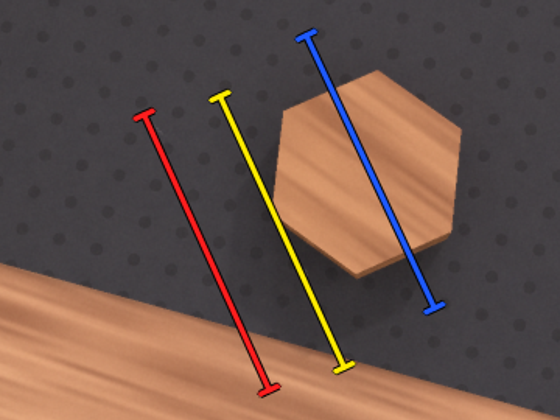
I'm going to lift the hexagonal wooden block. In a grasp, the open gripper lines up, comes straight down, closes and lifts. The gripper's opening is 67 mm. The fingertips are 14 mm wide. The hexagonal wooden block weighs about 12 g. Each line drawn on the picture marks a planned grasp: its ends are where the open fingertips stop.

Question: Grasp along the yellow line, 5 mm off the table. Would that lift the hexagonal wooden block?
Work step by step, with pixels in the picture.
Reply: Open fingertips: [220, 96] and [344, 367]
Way in: clear.
The fingers overlap it by 10 mm from their tips.
They meet a corner or a slope.
That's too steep for friction to hold.
Answer: No.
